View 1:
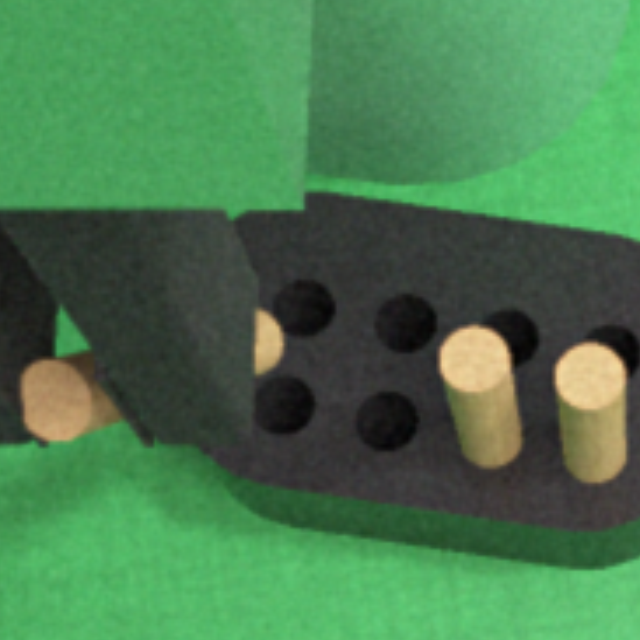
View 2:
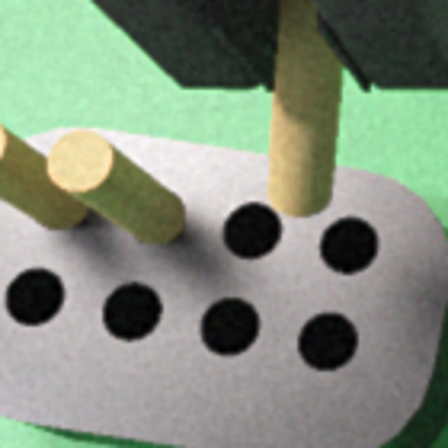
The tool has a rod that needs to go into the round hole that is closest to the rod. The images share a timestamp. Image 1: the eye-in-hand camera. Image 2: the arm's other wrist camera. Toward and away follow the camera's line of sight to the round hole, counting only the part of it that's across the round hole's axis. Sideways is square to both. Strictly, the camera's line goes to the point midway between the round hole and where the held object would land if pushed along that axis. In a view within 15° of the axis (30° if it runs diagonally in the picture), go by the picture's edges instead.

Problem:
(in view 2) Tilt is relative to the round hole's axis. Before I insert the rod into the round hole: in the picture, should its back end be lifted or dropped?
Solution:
Dropped

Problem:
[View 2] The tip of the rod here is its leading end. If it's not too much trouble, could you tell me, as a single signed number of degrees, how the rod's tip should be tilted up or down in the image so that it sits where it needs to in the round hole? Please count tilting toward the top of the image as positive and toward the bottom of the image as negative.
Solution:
+27.2°

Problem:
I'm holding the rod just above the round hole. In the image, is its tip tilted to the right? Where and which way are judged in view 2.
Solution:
No

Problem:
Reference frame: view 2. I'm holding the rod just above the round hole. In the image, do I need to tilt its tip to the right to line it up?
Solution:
Yes

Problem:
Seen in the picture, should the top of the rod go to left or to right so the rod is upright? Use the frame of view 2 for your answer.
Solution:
left
